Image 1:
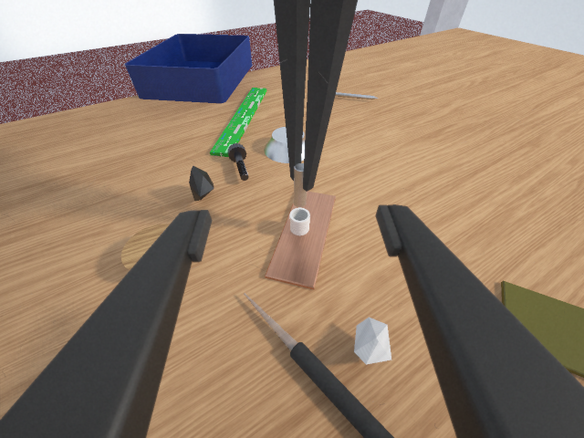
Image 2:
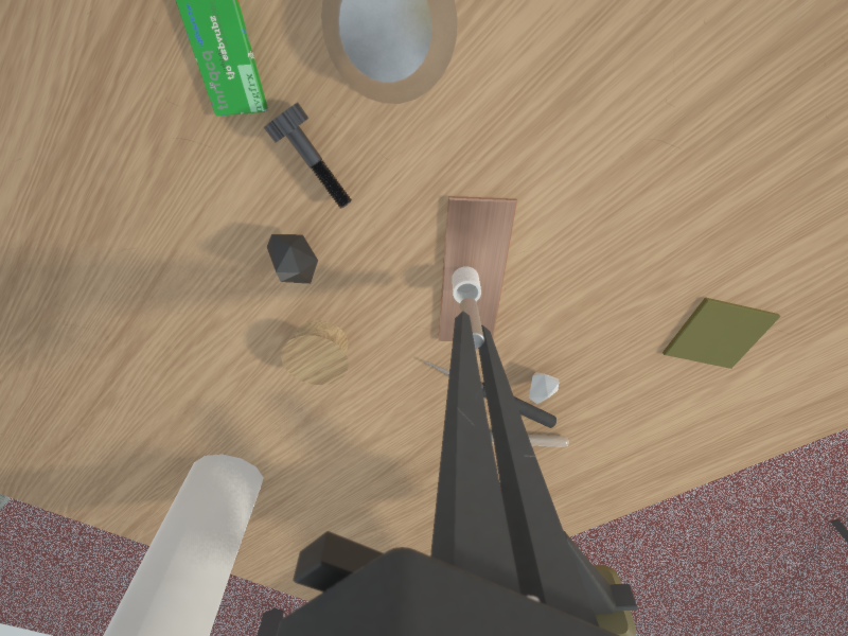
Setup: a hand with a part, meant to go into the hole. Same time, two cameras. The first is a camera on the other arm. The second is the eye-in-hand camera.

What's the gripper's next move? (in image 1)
It's lined up and straight, so guide it straight in.
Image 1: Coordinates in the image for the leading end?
(299, 203)
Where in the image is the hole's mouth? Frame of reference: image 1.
(299, 214)
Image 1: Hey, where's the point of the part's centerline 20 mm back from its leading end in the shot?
(300, 181)
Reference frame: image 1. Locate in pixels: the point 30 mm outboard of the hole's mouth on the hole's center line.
(300, 184)
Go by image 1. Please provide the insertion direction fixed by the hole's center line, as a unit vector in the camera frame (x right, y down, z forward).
[0.01, 0.68, 0.74]
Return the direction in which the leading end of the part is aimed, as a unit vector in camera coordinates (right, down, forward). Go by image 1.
[-0.01, 0.70, 0.71]
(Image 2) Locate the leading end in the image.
(468, 304)
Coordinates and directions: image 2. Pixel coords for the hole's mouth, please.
(467, 293)
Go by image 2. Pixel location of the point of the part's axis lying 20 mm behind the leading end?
(471, 326)
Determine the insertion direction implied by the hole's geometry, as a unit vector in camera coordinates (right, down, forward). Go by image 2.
[0.01, -0.59, 0.80]
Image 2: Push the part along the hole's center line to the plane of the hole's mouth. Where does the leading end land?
(466, 292)
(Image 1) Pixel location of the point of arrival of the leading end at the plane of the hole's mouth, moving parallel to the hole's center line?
(299, 214)
